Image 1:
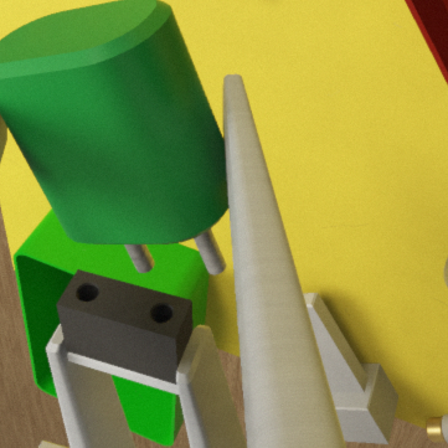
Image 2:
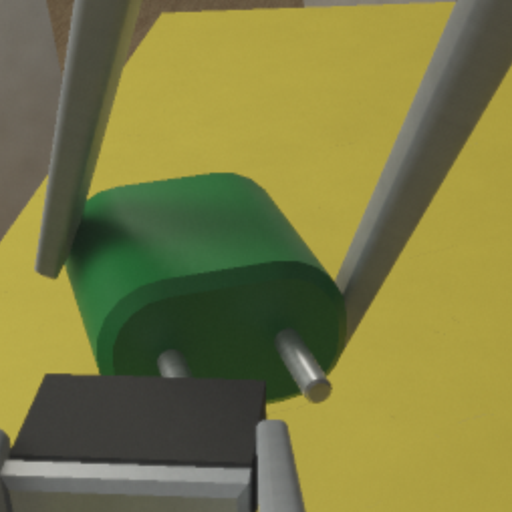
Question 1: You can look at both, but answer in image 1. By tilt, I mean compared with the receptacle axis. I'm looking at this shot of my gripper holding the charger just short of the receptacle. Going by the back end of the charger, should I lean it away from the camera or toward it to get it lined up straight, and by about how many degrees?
Toward the camera, 12°
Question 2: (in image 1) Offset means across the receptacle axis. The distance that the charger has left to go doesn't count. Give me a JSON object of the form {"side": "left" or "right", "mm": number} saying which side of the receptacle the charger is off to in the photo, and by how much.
{"side": "right", "mm": 13.7}
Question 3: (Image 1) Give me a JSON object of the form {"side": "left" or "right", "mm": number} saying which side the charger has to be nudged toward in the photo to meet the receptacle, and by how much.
{"side": "left", "mm": 13.7}
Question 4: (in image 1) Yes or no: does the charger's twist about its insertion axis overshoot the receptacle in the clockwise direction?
Yes
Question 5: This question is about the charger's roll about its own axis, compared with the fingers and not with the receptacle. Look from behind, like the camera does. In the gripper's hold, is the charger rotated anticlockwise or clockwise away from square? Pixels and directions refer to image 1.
It's rotated clockwise by 24 degrees.
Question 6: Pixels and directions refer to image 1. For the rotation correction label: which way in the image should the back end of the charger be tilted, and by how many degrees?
Right, 17°
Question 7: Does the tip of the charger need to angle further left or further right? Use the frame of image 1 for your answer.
Further left
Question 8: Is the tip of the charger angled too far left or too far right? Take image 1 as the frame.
Too far right
